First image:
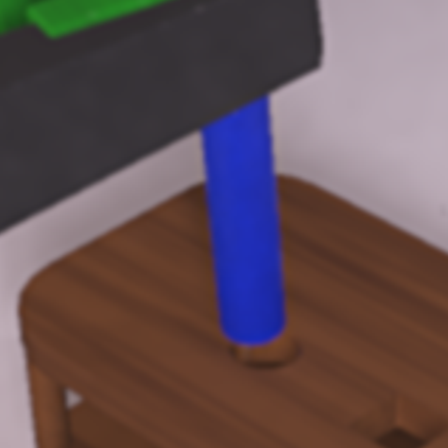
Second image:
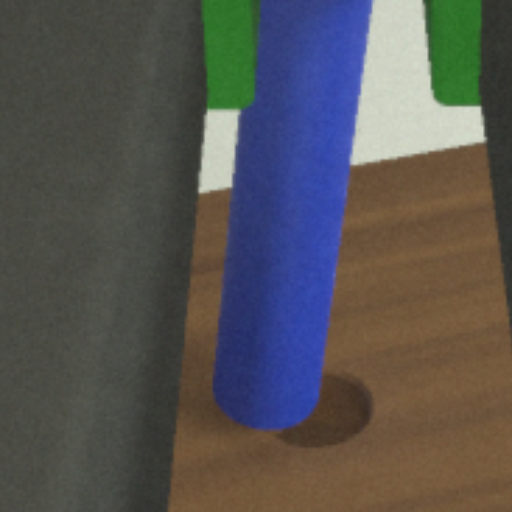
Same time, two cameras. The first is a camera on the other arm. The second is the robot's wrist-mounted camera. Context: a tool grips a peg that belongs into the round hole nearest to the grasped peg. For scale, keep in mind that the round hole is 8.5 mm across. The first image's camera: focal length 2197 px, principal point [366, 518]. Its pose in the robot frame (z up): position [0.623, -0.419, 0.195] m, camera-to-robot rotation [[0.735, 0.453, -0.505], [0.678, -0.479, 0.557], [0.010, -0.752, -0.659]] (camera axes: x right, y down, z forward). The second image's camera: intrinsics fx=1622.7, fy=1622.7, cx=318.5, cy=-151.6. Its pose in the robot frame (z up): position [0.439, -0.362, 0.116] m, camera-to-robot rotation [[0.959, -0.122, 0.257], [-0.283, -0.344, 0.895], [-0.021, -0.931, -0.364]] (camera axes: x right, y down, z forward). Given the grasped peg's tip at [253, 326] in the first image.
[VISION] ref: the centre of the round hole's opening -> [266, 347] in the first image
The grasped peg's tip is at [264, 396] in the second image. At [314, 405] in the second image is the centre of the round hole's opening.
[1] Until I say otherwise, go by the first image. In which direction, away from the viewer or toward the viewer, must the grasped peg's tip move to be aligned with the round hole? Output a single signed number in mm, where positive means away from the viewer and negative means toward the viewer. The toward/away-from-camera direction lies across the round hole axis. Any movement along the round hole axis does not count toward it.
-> -3.6

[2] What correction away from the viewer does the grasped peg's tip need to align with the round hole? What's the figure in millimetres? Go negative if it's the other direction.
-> -3.6

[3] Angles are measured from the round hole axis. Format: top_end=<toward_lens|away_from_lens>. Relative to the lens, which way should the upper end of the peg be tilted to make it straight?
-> top_end=away_from_lens

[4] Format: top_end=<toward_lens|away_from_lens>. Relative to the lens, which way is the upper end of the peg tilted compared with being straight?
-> top_end=toward_lens
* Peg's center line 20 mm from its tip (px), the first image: [243, 209]
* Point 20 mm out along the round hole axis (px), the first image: [263, 213]
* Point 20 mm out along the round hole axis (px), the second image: [308, 185]
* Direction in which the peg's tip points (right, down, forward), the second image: [-0.10, 0.88, 0.46]
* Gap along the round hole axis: 0.7 mm
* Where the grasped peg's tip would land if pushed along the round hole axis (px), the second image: [264, 403]
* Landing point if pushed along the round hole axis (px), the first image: [253, 331]

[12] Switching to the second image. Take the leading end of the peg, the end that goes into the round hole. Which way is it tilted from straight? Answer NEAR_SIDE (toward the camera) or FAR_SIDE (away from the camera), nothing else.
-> FAR_SIDE

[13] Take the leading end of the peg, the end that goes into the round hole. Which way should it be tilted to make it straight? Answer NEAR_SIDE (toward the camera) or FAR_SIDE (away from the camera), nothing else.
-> NEAR_SIDE
